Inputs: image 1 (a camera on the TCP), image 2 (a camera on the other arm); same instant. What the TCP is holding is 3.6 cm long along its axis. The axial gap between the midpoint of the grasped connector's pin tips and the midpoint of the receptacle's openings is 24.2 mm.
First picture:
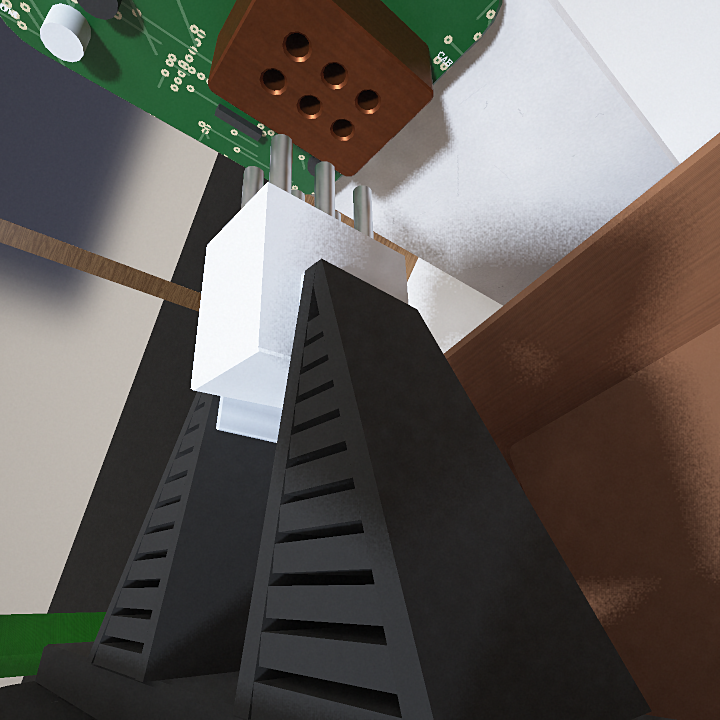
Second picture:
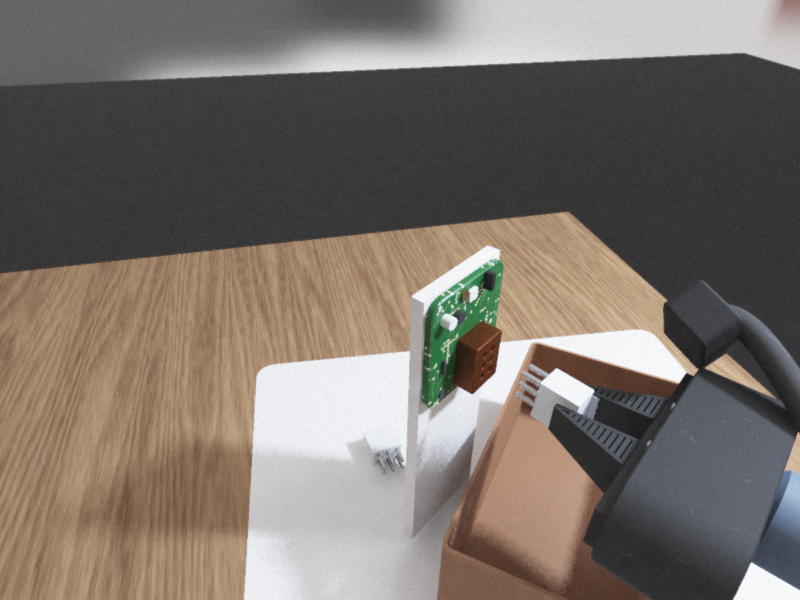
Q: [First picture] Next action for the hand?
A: Tilt the grasped connector's tail end 2 deg left and 3 deg toward the camera, pivoting on its tip. Twist it 2 deg counterclockwise, as seen from its tail end. Shift the grasped connector 1 mm right and 1 mm away from the camera. Then push it straight in.
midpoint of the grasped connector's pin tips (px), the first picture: (309, 183)
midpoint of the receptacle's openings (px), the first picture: (321, 92)
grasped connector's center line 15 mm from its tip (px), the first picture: (308, 260)
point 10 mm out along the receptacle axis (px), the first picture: (319, 128)
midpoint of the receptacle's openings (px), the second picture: (487, 362)
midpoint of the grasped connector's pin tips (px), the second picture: (523, 379)
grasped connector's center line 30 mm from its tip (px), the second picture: (570, 408)
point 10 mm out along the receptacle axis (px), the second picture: (501, 370)
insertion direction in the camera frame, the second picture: [-0.76, -0.38, 0.52]
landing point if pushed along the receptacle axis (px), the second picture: (487, 361)
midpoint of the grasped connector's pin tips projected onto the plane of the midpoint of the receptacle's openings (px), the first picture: (315, 87)
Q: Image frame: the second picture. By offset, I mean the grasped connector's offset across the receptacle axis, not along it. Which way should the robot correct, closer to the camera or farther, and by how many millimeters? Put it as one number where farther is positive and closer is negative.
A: +1 mm
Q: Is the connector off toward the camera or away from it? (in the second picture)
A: toward
